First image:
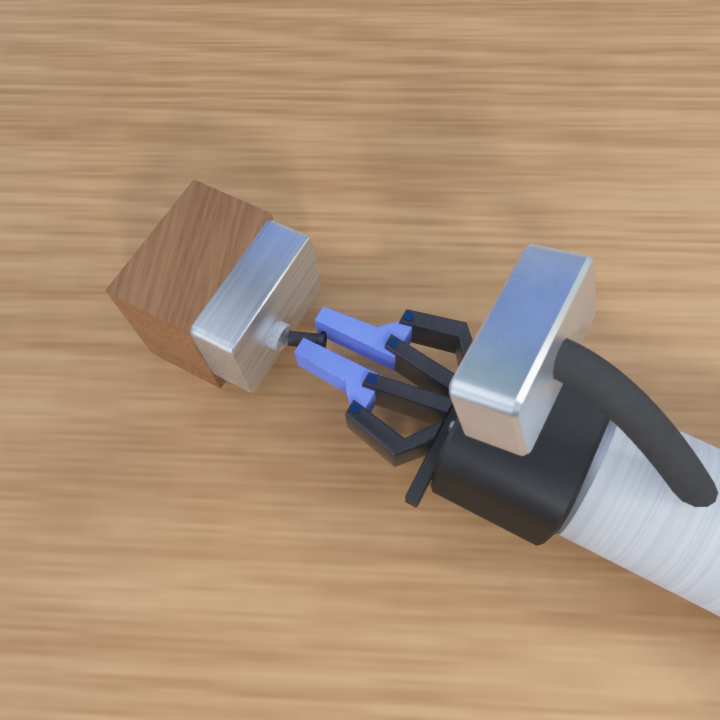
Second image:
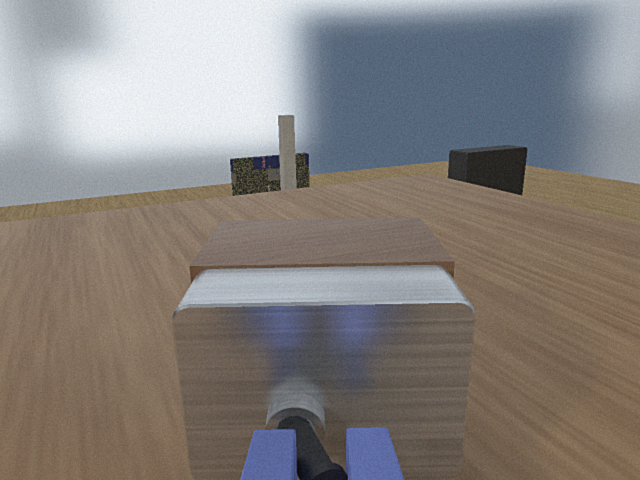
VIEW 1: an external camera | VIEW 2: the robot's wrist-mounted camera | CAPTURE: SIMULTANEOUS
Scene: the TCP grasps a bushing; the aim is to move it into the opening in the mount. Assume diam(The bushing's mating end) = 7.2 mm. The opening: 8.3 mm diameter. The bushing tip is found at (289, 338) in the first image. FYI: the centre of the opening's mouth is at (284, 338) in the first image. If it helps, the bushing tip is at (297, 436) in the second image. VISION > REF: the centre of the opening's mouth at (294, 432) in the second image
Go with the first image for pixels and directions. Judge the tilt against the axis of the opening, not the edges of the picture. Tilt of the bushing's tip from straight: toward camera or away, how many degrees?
Toward, 6°

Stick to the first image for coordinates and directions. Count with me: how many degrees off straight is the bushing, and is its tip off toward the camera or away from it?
6 degrees, toward the camera.

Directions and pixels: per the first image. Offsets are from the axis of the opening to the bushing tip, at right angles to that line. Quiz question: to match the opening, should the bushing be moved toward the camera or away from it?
Away from it

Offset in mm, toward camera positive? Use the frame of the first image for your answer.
0.7 mm

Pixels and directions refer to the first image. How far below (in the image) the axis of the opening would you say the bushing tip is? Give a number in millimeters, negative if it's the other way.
-1.0

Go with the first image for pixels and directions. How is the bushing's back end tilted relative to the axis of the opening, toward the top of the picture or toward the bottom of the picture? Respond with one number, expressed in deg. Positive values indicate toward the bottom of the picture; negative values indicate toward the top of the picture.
-20

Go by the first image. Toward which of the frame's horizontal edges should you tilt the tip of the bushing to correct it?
Toward the top edge

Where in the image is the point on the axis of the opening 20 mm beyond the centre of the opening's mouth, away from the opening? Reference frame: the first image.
(321, 356)

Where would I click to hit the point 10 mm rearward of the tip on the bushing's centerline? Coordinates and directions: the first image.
(310, 340)

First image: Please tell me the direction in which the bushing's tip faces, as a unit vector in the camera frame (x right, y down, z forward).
[-0.99, -0.10, 0.12]

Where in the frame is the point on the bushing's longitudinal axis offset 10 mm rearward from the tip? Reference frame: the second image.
(313, 467)

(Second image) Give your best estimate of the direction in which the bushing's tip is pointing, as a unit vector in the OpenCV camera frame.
[-0.36, -0.25, 0.90]

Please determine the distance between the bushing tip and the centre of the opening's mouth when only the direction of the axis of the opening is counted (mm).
2.3

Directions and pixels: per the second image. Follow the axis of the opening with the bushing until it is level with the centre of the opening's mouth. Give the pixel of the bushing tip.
(298, 429)

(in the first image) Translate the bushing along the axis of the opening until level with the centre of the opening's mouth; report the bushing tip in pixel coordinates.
(285, 336)
